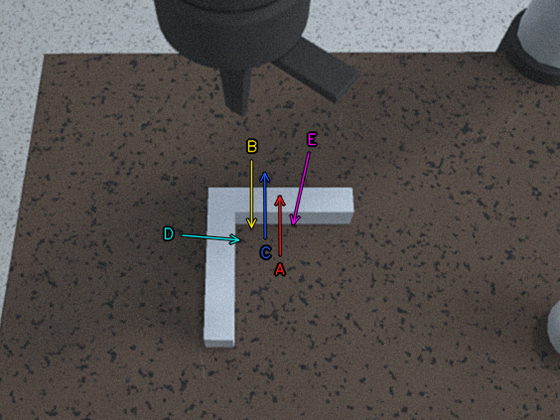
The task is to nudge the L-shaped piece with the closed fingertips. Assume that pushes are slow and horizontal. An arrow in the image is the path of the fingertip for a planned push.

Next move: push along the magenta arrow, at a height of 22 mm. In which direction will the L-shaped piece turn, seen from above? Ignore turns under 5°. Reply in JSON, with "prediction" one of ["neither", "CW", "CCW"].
{"prediction": "CW"}
